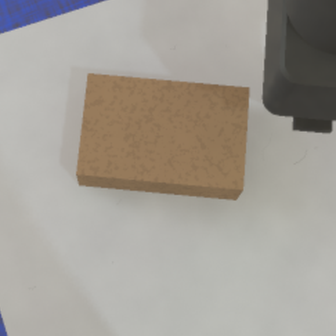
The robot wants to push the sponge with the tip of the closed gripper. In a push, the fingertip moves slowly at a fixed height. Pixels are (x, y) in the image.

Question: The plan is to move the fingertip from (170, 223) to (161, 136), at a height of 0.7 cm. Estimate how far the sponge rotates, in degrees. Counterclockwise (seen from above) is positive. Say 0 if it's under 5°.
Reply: 0
